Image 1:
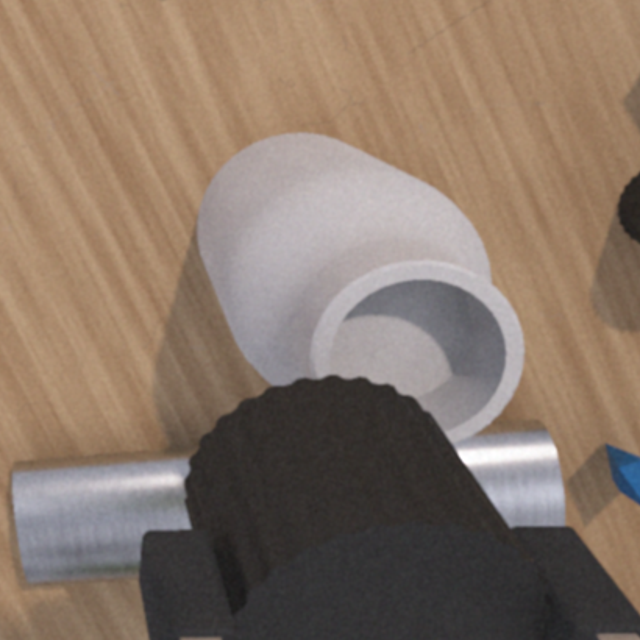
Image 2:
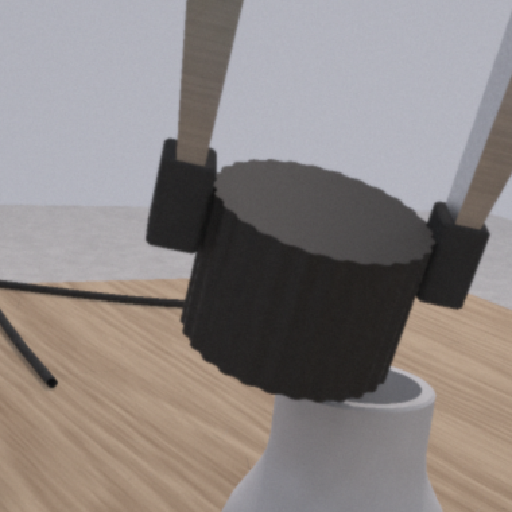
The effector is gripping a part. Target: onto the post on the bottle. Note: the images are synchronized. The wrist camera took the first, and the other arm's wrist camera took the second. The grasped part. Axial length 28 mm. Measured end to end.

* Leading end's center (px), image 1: [313, 479]
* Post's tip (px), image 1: [416, 359]
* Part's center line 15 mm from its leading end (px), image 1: [348, 555]
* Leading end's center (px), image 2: [286, 340]
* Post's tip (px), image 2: [356, 381]
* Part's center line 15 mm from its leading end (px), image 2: [306, 272]
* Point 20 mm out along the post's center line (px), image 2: [369, 290]
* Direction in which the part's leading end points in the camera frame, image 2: [-0.28, 0.83, 0.49]
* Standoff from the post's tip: 12.4 mm
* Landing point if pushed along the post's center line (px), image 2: [279, 401]
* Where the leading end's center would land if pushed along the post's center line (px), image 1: [296, 442]
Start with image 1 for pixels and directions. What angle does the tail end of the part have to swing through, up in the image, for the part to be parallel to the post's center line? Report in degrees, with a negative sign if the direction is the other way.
14
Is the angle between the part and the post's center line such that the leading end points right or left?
Left
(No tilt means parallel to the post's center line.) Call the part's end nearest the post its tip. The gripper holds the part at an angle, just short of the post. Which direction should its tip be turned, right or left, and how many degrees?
Right, 7 degrees
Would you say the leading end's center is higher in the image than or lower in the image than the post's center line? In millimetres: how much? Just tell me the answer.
Lower, 16.2 mm
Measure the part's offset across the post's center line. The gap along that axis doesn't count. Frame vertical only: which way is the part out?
Toward the bottom
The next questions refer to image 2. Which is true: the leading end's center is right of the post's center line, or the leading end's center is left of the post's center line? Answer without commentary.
Left
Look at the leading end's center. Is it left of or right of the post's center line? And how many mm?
Left, 15.2 mm
